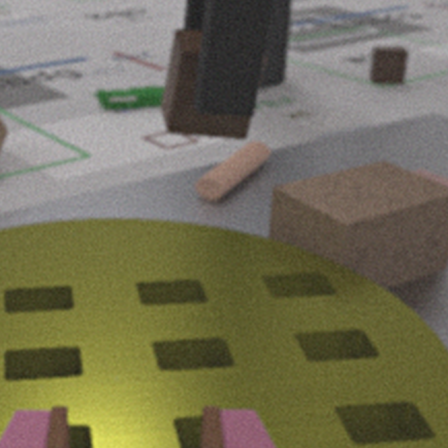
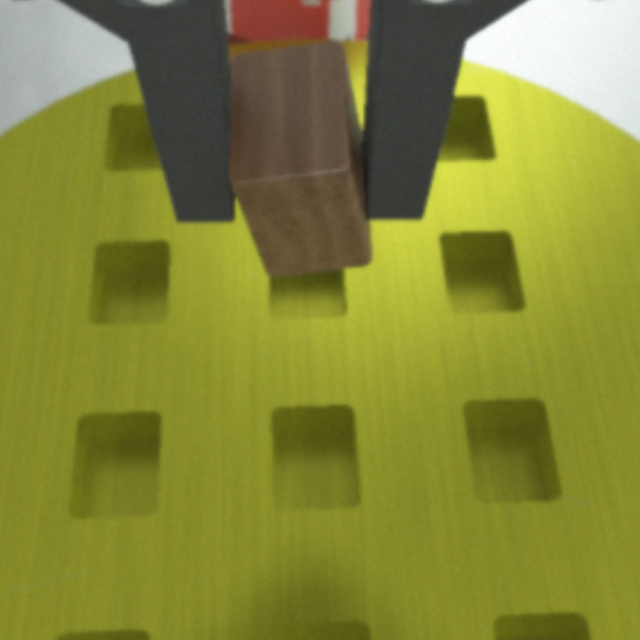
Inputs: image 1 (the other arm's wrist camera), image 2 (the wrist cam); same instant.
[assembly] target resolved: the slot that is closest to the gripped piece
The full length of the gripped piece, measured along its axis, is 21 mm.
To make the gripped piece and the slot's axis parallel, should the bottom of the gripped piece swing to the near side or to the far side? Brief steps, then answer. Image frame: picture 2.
If it were straight, the gripped piece would be seen about 42° from end-on
It's seen about 36° from end-on
Its tail end leans 42 - 36 = 6° to the near side, so its bottom points to the far side
Answer: Near side
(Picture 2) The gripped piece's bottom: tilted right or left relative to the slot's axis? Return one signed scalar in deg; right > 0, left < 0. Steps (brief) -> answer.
Bottom at x=316, y=209
20 mm back along its center line: x=288, y=113
If it were straight, that would be at x=317, y=97
The difference has a component of 28.2 px left
At about 8.45 px/mm, that's 28.2 / 8.45 = 3.3 mm
Its tail end leans asin(3.3 / 20) = 9° that way, so its bottom points right
Answer: 9
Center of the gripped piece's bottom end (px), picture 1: x=203, y=123
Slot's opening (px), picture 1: x=192, y=353
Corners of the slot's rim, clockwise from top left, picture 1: x=150, y=341, x=223, y=336, x=236, y=366, x=159, y=371
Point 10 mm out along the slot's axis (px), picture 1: x=194, y=322
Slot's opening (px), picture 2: x=314, y=456
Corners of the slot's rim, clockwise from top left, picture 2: x=270, y=407, x=354, y=404, x=361, y=508, x=272, y=511
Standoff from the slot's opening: 66.5 mm
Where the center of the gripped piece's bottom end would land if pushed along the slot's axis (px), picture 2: x=315, y=456
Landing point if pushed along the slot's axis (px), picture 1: x=192, y=353
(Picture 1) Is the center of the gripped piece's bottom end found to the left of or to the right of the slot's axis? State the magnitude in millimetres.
0.0 mm
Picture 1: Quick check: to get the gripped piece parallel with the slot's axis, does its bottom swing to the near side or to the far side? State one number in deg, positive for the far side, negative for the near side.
-8
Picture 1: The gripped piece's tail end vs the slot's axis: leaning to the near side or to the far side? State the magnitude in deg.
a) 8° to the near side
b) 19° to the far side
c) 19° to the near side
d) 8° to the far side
a
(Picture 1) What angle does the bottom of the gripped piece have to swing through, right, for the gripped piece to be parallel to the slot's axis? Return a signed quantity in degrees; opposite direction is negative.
8
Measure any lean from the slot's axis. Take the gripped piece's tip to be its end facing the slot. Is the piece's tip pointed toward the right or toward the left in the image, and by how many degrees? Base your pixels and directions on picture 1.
Toward the left, 8°
